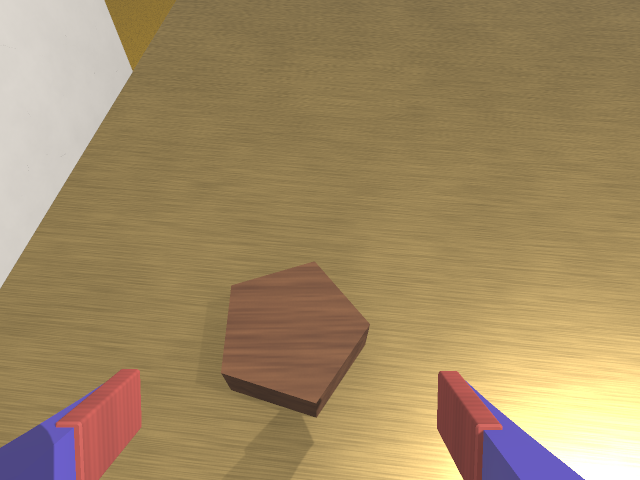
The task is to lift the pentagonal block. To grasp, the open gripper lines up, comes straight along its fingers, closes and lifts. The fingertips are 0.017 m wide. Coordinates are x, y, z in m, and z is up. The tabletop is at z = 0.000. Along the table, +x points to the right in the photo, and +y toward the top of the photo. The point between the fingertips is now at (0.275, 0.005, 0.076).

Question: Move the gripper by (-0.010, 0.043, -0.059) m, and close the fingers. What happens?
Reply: It's held firmly, and lifts cleanly.

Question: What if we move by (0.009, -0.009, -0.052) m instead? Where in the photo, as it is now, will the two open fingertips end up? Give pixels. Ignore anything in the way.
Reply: (202, 457) and (434, 458)

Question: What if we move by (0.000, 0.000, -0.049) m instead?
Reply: (182, 430) and (410, 432)

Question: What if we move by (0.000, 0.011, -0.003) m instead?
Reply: (152, 366) and (429, 368)

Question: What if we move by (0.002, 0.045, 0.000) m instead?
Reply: (176, 276) and (424, 277)
